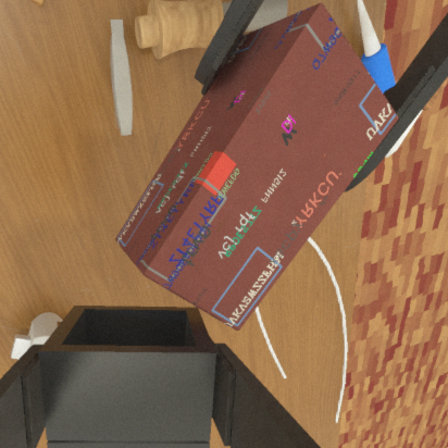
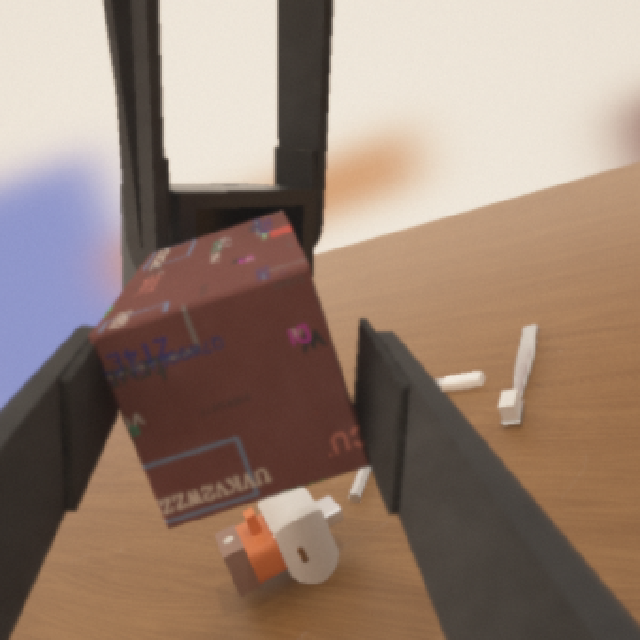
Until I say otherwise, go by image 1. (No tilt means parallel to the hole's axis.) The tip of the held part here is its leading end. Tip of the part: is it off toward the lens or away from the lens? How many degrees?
Toward the lens, 2°
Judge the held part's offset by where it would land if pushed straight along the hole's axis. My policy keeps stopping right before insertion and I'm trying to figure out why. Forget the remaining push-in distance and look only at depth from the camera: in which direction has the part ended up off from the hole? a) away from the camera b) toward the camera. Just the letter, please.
a
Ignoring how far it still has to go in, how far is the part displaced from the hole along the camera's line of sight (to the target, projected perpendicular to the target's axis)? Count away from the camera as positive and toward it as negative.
+4.0 mm
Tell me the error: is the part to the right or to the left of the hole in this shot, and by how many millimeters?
To the right, 13.2 millimeters
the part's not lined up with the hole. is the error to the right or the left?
to the right
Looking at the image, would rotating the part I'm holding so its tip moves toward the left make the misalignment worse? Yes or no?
Yes
